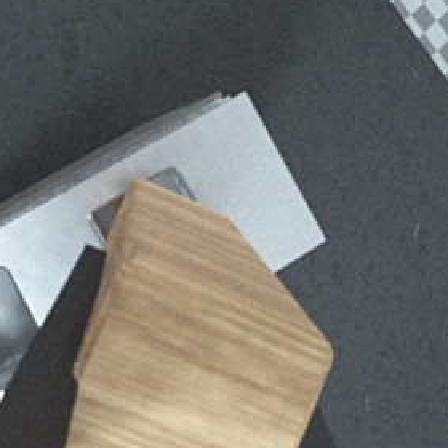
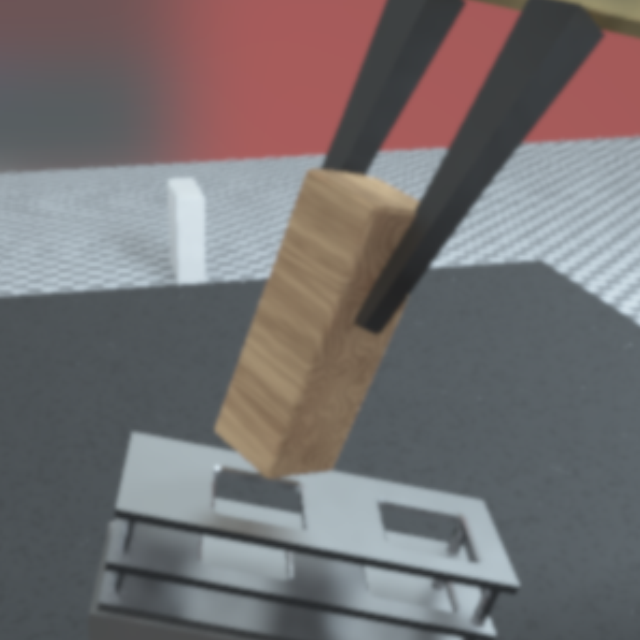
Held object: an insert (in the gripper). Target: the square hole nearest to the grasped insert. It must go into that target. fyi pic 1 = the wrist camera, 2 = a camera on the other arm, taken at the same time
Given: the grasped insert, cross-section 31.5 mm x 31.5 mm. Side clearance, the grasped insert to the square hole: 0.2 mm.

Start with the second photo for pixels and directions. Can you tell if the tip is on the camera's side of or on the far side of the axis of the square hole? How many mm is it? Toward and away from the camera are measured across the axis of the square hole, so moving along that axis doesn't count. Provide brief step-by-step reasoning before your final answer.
Tip at (272, 451), square hole at (259, 496)
Gap along the axis ≈ 18.1 mm
Pushed straight in, it lands at (259, 496)
Its miss has a component of 0.2 px away from the camera
Scale that way ≈ 1.39 px/mm
Offset = 0.2 / 1.39 = 0.1 mm
Final answer: far side, 0.1 mm
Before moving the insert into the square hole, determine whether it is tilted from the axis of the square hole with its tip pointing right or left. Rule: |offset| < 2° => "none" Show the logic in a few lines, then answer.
Tip at (272, 451)
50 mm back along its center line: (325, 317)
If it were straight, that would be at (310, 313)
The difference has a component of 15.5 px right
At about 3.21 px/mm, that's 15.5 / 3.21 = 4.8 mm
Its tail end leans asin(4.8 / 50) = 6° that way, so its tip points left
Final answer: left
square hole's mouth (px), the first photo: (155, 235)
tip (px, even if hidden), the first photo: (162, 247)
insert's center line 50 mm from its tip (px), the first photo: (171, 307)
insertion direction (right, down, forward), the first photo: [-0.14, 0.09, 0.99]
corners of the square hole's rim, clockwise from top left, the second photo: (216, 466), (301, 482), (307, 529), (214, 511)
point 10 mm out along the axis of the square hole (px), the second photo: (266, 472)
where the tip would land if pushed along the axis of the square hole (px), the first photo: (155, 236)
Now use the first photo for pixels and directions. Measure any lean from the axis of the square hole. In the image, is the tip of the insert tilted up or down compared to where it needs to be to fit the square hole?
up
